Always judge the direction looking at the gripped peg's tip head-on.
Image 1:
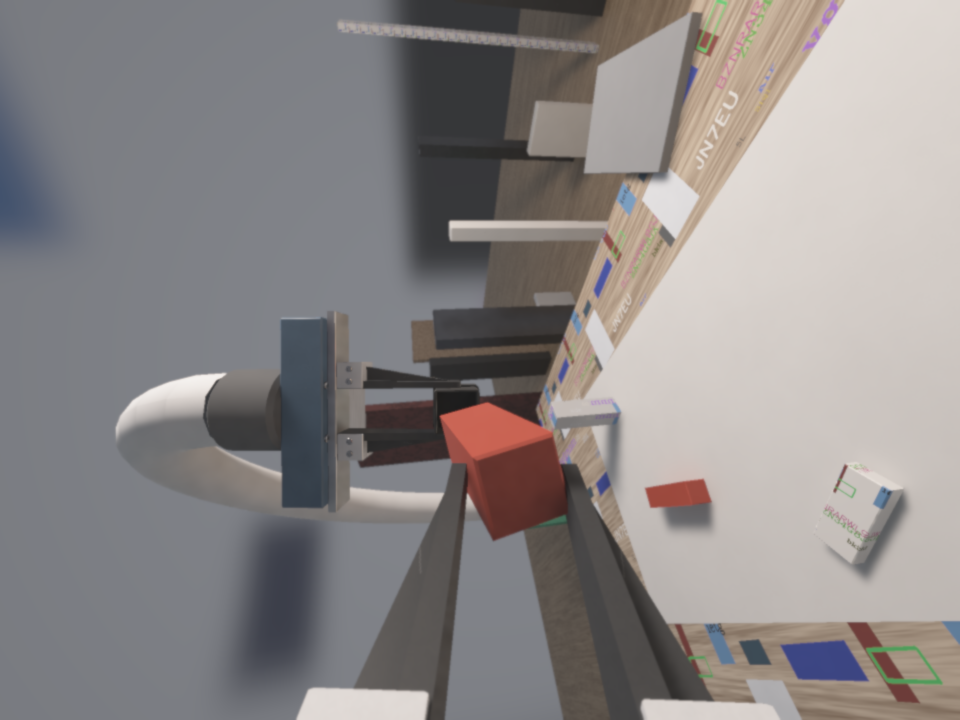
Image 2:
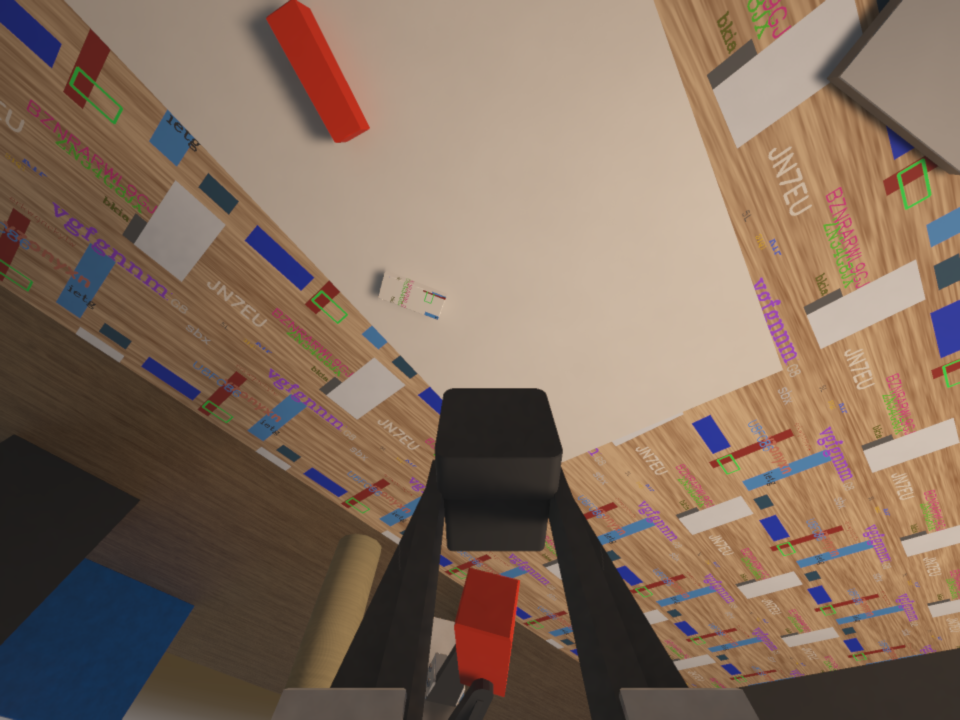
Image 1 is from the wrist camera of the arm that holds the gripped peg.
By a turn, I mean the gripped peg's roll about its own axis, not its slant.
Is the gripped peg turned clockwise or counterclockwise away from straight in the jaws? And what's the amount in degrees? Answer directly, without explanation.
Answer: Clockwise, 14°
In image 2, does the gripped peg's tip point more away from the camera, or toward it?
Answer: Toward
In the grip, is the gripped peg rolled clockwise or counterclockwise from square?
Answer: Clockwise
